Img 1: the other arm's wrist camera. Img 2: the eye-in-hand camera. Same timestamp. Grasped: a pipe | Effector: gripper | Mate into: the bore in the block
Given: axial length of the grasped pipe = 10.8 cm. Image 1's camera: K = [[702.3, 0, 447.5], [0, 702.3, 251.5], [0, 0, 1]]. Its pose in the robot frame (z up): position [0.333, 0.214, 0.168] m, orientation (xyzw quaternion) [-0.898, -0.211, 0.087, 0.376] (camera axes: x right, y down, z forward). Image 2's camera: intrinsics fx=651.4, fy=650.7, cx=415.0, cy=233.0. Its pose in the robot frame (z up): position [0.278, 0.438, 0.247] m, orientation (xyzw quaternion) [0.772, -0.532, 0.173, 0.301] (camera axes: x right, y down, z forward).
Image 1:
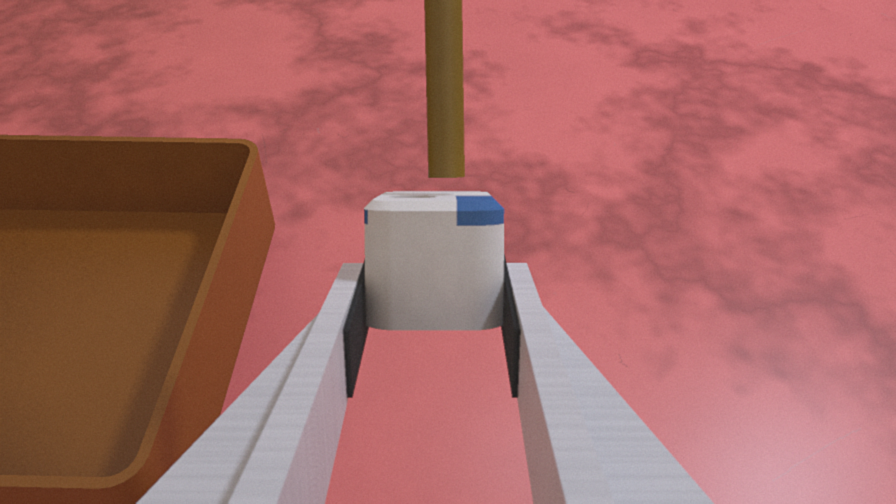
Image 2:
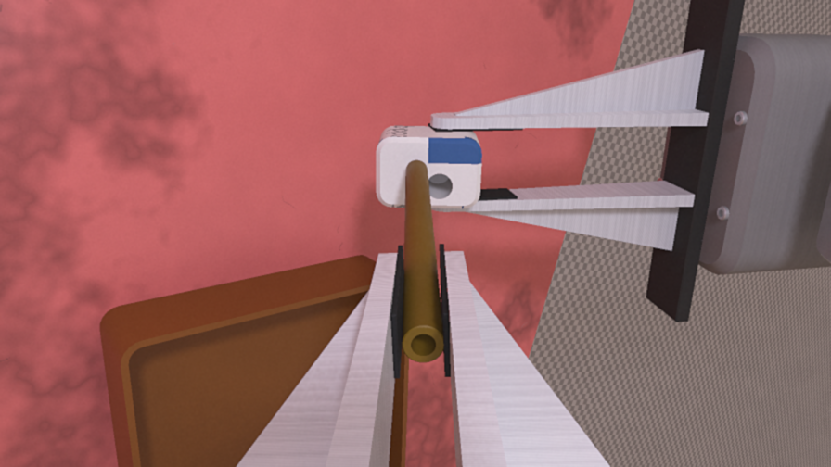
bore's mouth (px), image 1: (413, 196)
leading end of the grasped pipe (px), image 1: (446, 177)
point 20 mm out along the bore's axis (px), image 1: (412, 82)
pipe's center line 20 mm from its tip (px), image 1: (444, 68)
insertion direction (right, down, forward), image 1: [0.00, 0.99, 0.13]
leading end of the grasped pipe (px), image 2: (416, 170)
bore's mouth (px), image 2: (439, 186)
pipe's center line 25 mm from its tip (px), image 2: (417, 194)
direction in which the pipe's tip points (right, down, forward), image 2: [-0.01, -0.36, 0.93]
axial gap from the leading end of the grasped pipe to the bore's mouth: 3.3 mm
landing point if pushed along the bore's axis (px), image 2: (416, 168)
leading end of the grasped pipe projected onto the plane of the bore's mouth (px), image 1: (446, 194)
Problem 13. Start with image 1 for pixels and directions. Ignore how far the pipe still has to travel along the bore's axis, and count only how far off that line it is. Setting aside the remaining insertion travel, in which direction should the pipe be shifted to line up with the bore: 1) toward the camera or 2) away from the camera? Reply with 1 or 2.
1
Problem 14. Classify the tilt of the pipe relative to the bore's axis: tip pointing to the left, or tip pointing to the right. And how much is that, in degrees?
1 degree right
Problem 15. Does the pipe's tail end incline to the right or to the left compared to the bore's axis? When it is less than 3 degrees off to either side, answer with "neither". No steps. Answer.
neither
